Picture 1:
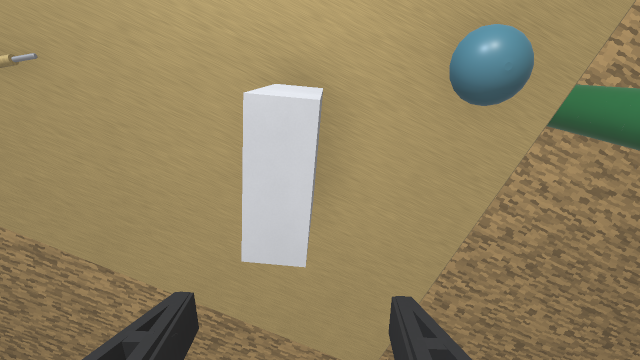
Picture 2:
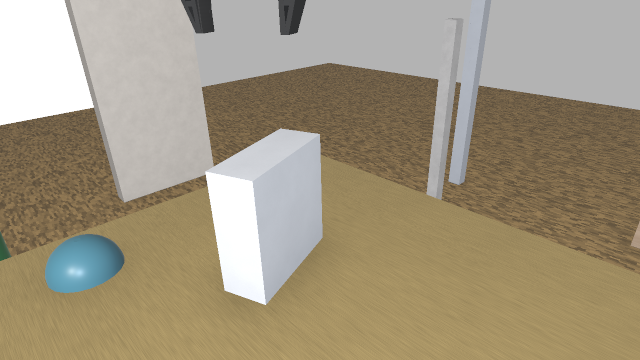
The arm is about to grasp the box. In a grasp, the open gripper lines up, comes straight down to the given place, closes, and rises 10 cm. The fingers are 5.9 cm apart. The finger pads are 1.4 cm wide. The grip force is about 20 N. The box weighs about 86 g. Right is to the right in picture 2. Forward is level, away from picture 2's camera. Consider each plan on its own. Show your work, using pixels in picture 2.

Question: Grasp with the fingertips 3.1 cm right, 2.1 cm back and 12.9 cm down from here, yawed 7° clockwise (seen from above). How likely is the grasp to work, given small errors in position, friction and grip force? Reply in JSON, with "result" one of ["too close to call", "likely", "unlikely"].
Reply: Open fingertips: (267, 205) and (334, 222)
Their height above the table: 4.9 cm
Way in: a finger hits the box at (266, 144).
Answer: {"result": "unlikely"}

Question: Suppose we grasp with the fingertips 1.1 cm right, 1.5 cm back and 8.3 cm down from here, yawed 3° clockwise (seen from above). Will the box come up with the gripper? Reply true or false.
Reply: Open fingertips: (234, 150) and (304, 160)
Their height above the table: 9.5 cm
Way in: clear.
The fingers overlap it by 0.4 cm from their tips.
Width at the pads: 3.7 cm
Once gripped, the pads press on it head-on.
Weight: about 86 g
Center of mass: (273, 210), 0.2 cm horizontally from the middle of where it's gripped
The pads can hold that.
Answer: true

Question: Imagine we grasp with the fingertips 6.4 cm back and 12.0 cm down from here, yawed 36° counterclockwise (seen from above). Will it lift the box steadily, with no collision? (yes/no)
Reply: Open fingertips: (202, 242) and (292, 227)
Their height above the table: 5.8 cm
Way in: clear.
The fingers overlap it by 4.1 cm from their tips.
They meet a corner or a slope.
That's too steep for friction to hold.
Answer: no

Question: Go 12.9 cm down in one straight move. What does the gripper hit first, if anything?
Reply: Path of the gripper's tip: (245, 33) to (262, 200)
Height above the table: 17.8 cm to 5.0 cm
After 7.9 cm, a finger hits the box at (288, 151).
Answer: The box

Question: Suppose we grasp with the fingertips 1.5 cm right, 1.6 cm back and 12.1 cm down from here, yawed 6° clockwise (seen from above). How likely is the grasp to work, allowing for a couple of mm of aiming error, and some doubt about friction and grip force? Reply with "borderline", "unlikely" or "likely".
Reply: Open fingertips: (246, 193) and (311, 209)
Their height above the table: 5.7 cm
Way in: clear.
The fingers overlap it by 4.2 cm from their tips.
Width at the pads: 3.7 cm
Once gripped, the pads press on it head-on.
Weight: about 86 g
Center of mass: (273, 210), 0.2 cm horizontally from the middle of where it's gripped
The pads can hold that.
Answer: likely

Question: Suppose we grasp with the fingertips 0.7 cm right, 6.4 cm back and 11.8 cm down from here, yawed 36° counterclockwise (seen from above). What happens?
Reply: Open fingertips: (211, 240) and (301, 225)
Their height above the table: 6.0 cm
Way in: clear.
The fingers overlap it by 3.9 cm from their tips.
They meet a corner or a slope.
That's too steep for friction to hold.
Answer: It slips out as the fingers close.

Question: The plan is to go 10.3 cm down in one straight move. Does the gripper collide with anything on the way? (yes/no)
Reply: Path of the gripper's tip: (245, 33) to (259, 171)
Height above the table: 17.8 cm to 7.5 cm
After 8.0 cm, a finger hits the box at (288, 151).
Answer: yes

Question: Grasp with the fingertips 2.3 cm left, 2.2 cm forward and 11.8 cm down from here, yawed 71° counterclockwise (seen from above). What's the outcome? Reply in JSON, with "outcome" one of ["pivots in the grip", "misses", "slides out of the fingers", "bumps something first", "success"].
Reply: Open fingertips: (209, 190) and (263, 166)
Their height above the table: 6.0 cm
Way in: clear.
Between the pads: nothing. They close 1.5 cm to the side of it.
Answer: {"outcome": "misses"}
